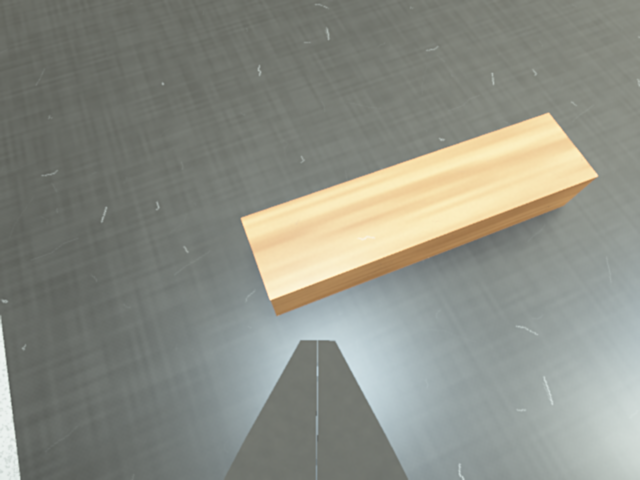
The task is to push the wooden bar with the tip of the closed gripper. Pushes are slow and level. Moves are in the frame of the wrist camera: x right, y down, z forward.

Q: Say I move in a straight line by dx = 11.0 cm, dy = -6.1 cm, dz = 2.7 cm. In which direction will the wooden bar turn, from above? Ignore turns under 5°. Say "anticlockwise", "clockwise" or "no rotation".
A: no rotation
